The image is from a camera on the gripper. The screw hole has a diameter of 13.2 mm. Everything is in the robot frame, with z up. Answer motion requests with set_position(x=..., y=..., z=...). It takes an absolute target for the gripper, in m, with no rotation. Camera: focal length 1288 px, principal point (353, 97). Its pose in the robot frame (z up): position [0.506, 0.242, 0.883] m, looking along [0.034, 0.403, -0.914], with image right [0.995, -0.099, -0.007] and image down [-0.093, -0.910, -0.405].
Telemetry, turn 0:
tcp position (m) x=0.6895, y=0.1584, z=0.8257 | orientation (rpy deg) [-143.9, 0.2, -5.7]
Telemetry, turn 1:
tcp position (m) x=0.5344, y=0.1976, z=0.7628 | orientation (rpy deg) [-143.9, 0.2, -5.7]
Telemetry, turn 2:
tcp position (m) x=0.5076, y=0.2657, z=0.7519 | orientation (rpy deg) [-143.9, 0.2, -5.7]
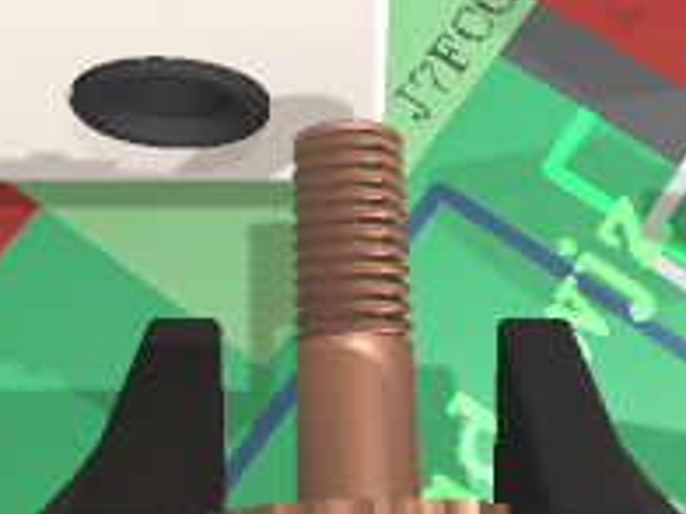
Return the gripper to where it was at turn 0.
set_position(x=0.6895, y=0.1584, z=0.8257)

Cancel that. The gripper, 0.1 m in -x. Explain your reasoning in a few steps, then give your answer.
Now at x=0.5076, y=0.2657, z=0.7519
Move by x=-0.1000, y=0.0000, z=0.0000
x: 0.5076 - 0.1000 = 0.4076
y: 0.2657 + 0.0000 = 0.2657
z: 0.7519 + 0.0000 = 0.7519
Answer: set_position(x=0.4076, y=0.2657, z=0.7519)

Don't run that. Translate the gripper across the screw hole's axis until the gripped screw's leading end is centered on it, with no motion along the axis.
set_position(x=0.4880, y=0.2678, z=0.7472)

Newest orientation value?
[-143.9, 0.2, -5.7]
